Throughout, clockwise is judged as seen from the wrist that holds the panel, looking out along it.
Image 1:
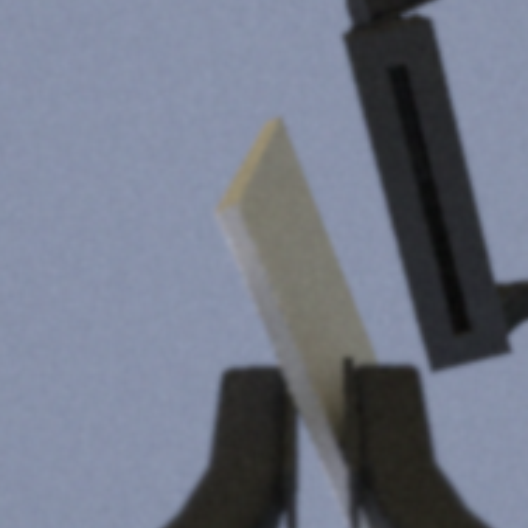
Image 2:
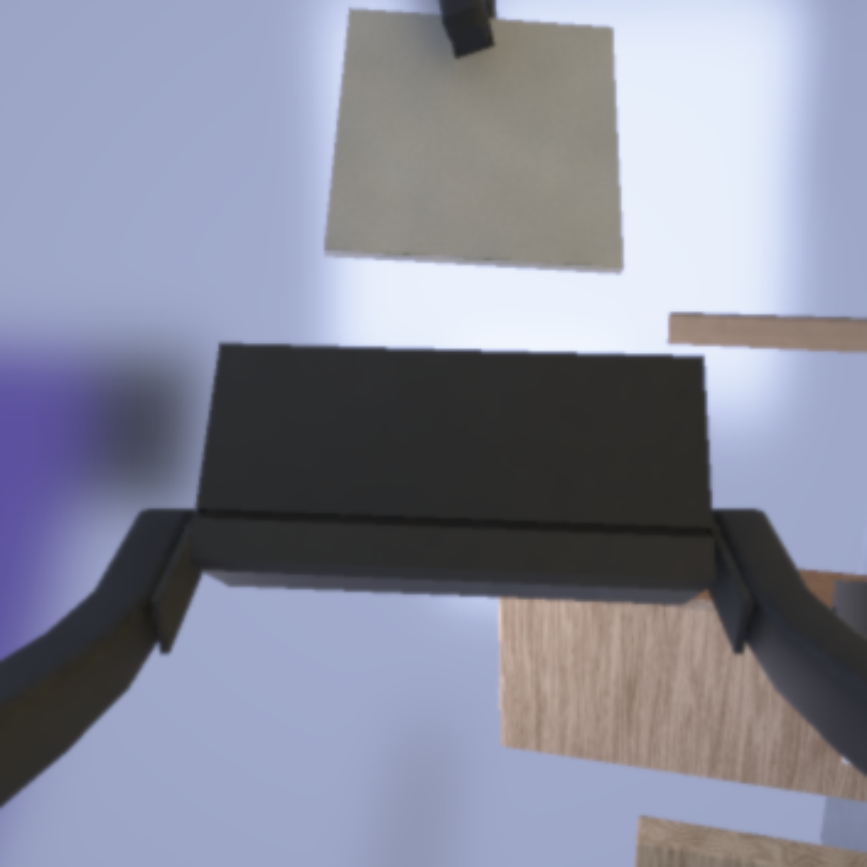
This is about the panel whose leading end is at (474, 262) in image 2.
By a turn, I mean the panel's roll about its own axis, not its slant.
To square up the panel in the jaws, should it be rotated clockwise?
yes
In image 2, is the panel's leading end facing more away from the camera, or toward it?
toward
